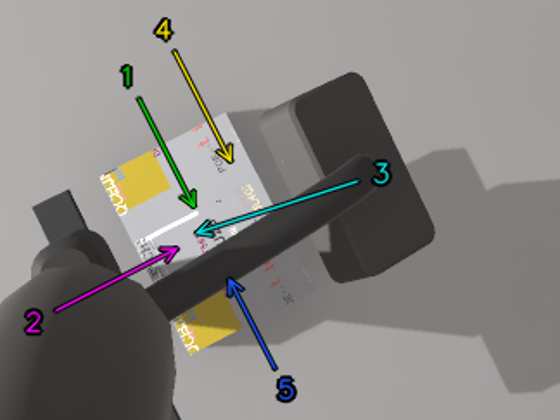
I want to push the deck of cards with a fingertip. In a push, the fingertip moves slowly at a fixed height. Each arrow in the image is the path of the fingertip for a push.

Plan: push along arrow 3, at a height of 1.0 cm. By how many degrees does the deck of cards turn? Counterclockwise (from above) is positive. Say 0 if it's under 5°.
0
